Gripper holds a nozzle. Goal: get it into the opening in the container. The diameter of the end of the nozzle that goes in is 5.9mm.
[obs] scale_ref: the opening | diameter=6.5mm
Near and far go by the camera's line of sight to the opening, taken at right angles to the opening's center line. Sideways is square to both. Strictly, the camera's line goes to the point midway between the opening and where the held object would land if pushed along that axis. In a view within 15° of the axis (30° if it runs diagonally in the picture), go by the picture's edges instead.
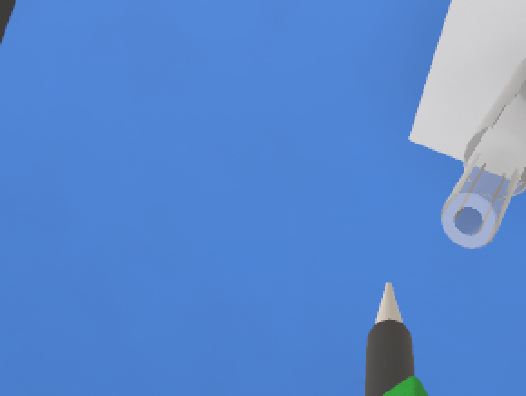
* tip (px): (388, 285)
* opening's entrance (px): (468, 221)
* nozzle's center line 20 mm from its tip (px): (389, 320)
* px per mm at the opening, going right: 4.7
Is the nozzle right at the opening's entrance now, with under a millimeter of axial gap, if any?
no
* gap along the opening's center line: 22 mm
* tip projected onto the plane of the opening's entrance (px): (416, 240)
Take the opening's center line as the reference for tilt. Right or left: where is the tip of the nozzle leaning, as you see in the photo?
left
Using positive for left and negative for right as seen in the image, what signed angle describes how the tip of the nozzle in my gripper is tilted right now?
10.2°
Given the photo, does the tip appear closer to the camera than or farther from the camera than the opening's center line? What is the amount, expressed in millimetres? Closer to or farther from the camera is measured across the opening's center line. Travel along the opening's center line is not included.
11 mm farther
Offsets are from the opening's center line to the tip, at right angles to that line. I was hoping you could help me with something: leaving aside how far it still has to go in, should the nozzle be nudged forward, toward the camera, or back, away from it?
forward
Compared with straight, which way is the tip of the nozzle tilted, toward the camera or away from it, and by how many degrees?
Away from the camera, 17.1°
